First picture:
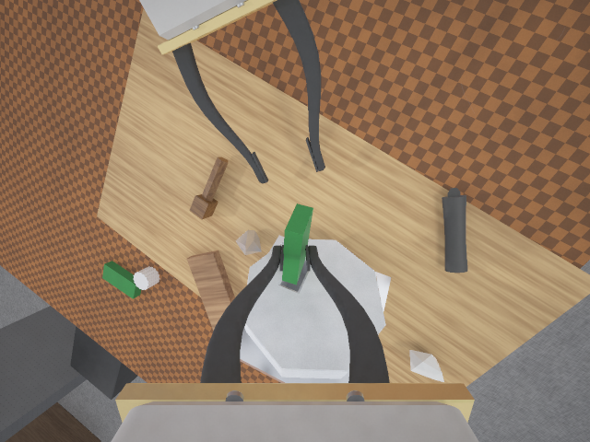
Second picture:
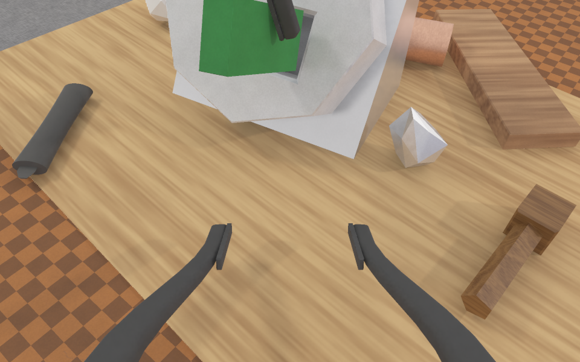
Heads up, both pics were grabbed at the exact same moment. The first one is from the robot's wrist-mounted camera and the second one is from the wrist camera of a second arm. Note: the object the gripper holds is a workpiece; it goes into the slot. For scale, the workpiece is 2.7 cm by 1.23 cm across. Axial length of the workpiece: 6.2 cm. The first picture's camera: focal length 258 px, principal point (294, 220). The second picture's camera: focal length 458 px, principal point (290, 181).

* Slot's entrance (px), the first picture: (296, 272)
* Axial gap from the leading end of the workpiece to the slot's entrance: 0.0064 m
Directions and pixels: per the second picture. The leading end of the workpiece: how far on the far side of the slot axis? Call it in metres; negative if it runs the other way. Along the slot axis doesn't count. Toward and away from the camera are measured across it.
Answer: -0.0015
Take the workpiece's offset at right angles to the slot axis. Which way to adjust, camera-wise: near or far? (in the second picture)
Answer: Far.
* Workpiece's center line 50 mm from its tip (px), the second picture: (232, 36)
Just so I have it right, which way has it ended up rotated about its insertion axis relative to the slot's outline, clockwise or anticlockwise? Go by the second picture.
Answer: Anticlockwise
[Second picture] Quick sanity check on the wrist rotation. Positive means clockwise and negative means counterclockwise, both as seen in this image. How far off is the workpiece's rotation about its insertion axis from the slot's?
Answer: -7°
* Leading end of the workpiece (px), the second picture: (287, 39)
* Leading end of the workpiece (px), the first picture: (294, 269)
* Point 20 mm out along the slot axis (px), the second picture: (272, 39)
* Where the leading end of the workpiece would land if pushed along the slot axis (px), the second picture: (293, 40)
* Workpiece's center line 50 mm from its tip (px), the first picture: (298, 229)
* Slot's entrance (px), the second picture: (289, 43)
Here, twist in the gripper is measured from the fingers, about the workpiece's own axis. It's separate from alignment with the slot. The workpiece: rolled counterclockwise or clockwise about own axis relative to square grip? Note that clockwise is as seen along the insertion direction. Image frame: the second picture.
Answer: Clockwise
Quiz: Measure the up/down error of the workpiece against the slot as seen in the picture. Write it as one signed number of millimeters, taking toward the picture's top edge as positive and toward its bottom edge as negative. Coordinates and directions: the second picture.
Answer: +1.6 mm
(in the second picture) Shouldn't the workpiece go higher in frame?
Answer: No
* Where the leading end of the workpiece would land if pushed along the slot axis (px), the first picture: (294, 272)
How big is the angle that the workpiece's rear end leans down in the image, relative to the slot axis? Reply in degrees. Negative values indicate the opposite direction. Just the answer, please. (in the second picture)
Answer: 5
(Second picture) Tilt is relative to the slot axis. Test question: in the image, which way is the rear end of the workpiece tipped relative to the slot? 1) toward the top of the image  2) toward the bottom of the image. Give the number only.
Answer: 2
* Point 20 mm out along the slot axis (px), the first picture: (297, 260)
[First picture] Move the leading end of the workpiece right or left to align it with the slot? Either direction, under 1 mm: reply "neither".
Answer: Right
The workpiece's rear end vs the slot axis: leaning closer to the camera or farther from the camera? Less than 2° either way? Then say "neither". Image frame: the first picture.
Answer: Farther
